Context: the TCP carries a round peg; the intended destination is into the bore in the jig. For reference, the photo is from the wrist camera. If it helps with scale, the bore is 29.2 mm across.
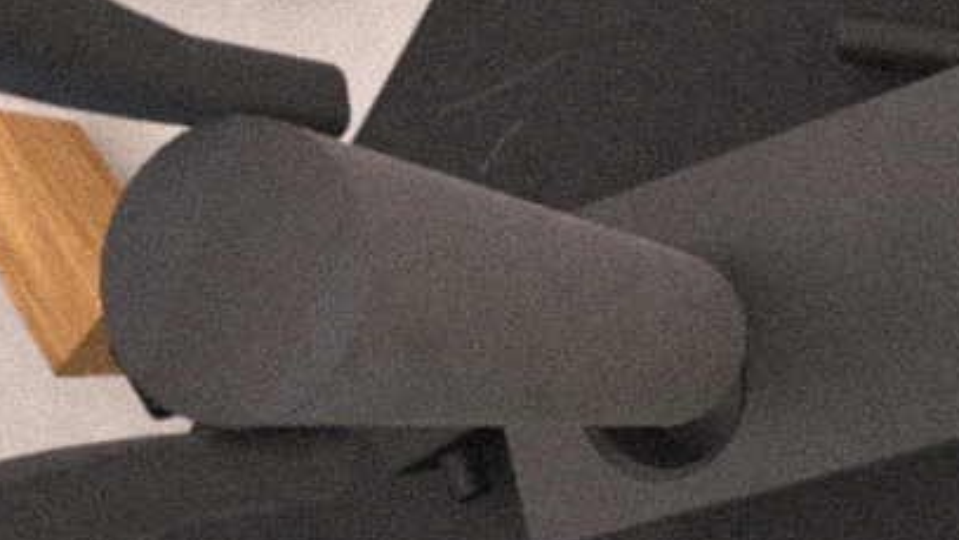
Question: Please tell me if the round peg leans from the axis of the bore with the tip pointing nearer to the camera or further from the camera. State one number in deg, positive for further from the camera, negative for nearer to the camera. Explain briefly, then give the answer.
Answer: If it were straight, the round peg would be seen about 32° from end-on
It's seen about 23° from end-on
Its tail end leans 32 - 23 = 9° nearer to the camera, so its tip points further from the camera
Answer: 9
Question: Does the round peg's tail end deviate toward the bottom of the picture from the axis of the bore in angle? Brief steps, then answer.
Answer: Tip at [662, 337]
50 mm back along its center line: [505, 312]
If it were straight, that would be at [450, 338]
The difference has a component of 23.4 px toward the top of the picture
At about 8.03 px/mm, that's 23.4 / 8.03 = 2.9 mm
Its tail end leans asin(2.9 / 50) = 3° that way, so its tip points toward the bottom of the picture
Answer: No
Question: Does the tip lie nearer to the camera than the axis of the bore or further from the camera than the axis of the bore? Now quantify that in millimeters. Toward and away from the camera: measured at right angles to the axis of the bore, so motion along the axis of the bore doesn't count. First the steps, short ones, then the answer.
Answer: Tip at [662, 337], bore at [657, 380]
Gap along the axis ≈ 4.5 mm
Pushed straight in, it lands at [677, 337]
Its miss has a component of 21.2 px nearer to the camera
Scale that way ≈ 5.33 px/mm
Offset = 21.2 / 5.33 = 4.0 mm
Answer: 4.0 mm nearer
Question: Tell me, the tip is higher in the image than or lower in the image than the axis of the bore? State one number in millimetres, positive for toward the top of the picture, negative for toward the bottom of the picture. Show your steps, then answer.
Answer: Tip at [662, 337], bore at [657, 380]
Gap along the axis ≈ 4.5 mm
Pushed straight in, it lands at [677, 337]
Its miss has a component of 41.9 px toward the top of the picture
Scale that way ≈ 6.16 px/mm
Offset = 41.9 / 6.16 = 6.8 mm
Answer: 6.8
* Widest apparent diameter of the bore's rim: 179 px
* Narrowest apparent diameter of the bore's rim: 153 px
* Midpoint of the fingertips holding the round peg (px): [320, 281]
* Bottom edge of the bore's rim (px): [659, 470]
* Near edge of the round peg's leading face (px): [745, 336]
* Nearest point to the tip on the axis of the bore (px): [642, 381]
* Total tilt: 10°
